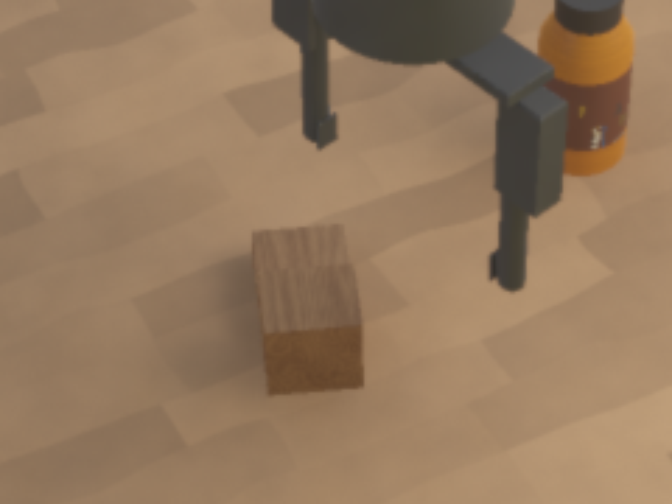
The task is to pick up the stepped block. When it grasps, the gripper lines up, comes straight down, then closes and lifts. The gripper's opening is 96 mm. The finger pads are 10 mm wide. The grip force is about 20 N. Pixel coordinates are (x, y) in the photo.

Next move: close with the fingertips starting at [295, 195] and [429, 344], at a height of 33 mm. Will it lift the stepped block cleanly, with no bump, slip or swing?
No
